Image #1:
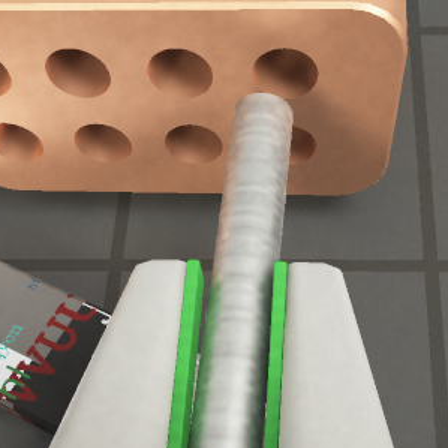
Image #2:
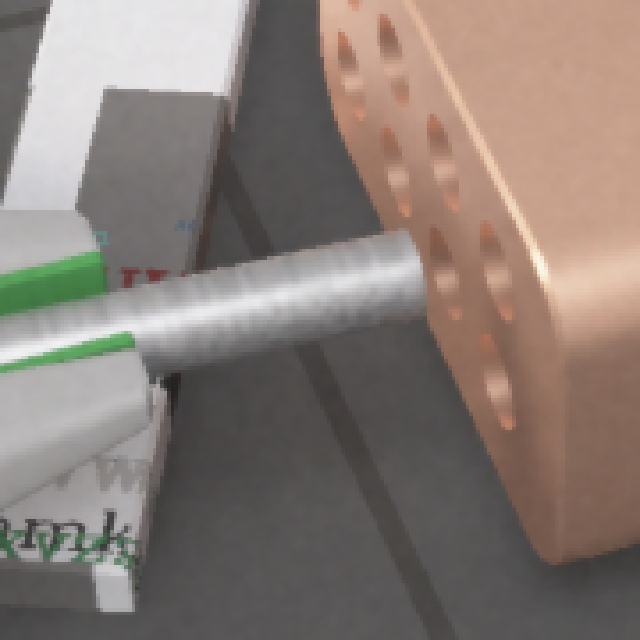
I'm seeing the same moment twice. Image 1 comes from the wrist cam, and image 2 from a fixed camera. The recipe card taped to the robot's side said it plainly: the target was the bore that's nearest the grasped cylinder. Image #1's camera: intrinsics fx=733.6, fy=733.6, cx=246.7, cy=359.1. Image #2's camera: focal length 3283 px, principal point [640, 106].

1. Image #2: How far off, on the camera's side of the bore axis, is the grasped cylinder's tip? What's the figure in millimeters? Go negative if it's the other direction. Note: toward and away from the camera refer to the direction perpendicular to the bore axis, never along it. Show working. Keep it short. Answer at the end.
Image #2: tip at [413, 273], bore at [496, 271]
Image #1: tip at [263, 115], bore at [284, 74]
Let g be the gap along the axis, d the offset away from image #2's camera, and s the offset downward in image #2
s ≈ -1.4 mm
In image #2 it looks 6.2 mm out along the axis: 0.97 g + 0.23 d = 6.2
In image #1 it looks -2.2 mm across the axis (right is positive): -0.62 d + 0.78 s = -2.2
Solving: g = 6.0 mm, d = 1.8 mm
Final answer: -1.8
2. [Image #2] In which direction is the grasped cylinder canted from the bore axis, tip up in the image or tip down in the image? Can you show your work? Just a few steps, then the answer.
Tip at [413, 273]
20 mm back along its center line: [154, 330]
If it were straight, that would be at [156, 339]
The difference has a component of 9.4 px up in the image
At about 13.49 px/mm, that's 9.4 / 13.49 = 0.7 mm
Its tail end leans asin(0.7 / 20) = 2° that way, so its tip points down in the image
Final answer: down
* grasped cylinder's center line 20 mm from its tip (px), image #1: [246, 261]
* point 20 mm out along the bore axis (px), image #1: [276, 215]
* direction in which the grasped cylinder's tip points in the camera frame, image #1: [0.10, -0.90, 0.42]
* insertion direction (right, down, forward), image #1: [0.07, -0.91, 0.40]
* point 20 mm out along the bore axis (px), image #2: [242, 337]
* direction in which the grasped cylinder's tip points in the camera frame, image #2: [0.94, -0.20, 0.28]
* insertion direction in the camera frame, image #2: [0.93, -0.23, 0.28]
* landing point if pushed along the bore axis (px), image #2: [487, 254]
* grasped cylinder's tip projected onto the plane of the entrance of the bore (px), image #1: [266, 76]
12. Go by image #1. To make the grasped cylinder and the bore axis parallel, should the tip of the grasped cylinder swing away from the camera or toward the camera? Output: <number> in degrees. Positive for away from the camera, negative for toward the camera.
-1
